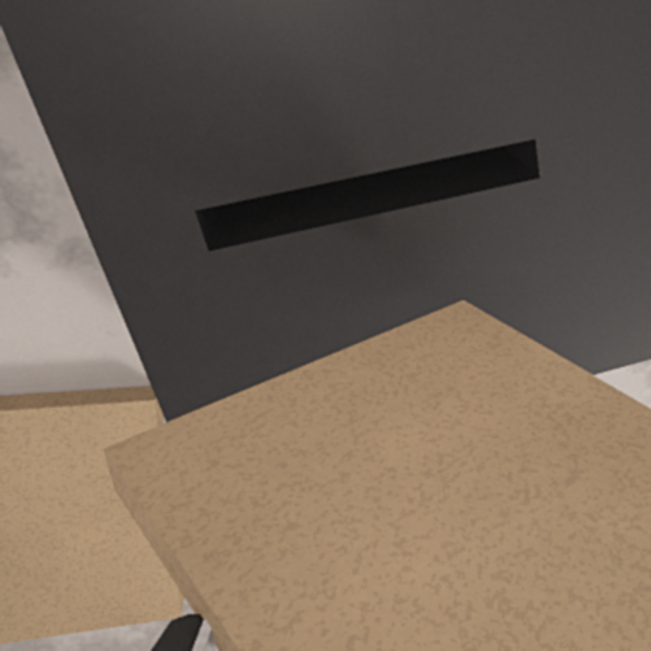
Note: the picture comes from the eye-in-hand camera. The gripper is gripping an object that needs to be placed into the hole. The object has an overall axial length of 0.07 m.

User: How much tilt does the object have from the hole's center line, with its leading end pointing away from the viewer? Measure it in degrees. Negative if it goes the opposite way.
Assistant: -8
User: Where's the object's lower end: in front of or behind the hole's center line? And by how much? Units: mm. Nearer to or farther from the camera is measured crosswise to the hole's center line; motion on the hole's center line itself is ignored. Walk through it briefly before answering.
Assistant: Leading end at (315, 379), hole at (376, 193)
Gap along the axis ≈ 26.4 mm
Pushed straight in, it lands at (309, 307)
Its miss has a component of 99.6 px away from the viewer
Scale that way ≈ 5.06 px/mm
Offset = 99.6 / 5.06 = 19.7 mm
So: behind, 19.7 mm
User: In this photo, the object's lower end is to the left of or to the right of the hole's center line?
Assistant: left
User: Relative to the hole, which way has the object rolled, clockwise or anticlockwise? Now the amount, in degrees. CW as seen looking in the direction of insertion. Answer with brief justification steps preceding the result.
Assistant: Across its leading end, its midline runs from (108, 468) to (462, 316)
Matched to the hole, that would run from (117, 493) to (461, 295)
So it's rolled about 8° clockwise
So: clockwise, 8 degrees
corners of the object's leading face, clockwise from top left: (102, 447), (462, 299), (461, 332), (113, 488)
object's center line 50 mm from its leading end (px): (551, 580)
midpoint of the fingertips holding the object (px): (495, 628)
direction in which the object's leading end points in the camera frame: [-0.69, -0.36, 0.63]
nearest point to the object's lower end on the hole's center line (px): (397, 244)
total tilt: 29 degrees
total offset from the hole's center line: 25.4 mm
